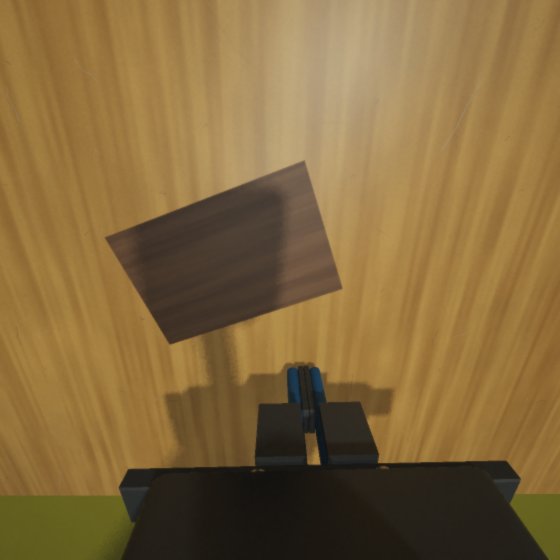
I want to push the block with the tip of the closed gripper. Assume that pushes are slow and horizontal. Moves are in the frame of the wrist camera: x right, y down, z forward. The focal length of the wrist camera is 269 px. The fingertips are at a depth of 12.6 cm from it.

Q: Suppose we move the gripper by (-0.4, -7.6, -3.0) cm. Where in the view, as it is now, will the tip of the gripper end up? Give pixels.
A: (300, 190)

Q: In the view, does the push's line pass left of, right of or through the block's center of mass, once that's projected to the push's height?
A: Right of it

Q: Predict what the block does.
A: It slides, and turns counterclockwise by about 40° (seen from above).
